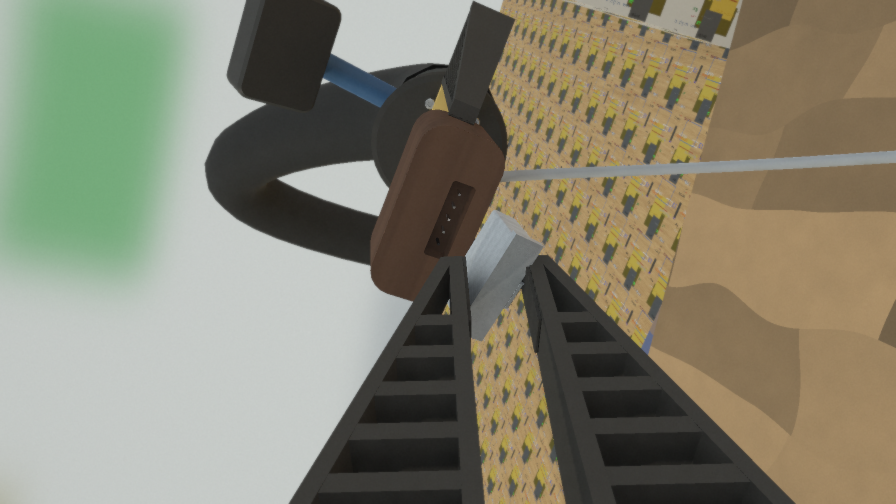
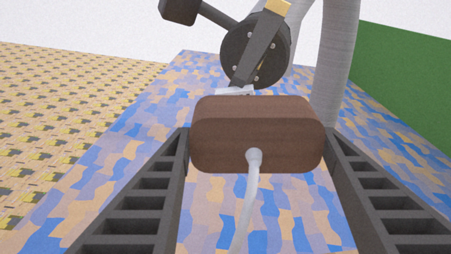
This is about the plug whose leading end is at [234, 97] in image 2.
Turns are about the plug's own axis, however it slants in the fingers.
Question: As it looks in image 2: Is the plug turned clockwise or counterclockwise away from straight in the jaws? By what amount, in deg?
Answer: counterclockwise, 31°
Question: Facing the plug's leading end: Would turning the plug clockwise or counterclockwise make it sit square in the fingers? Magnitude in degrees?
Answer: clockwise, 31°
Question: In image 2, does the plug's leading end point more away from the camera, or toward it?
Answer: toward
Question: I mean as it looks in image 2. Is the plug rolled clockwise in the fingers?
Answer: no
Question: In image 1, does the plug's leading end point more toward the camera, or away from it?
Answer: away
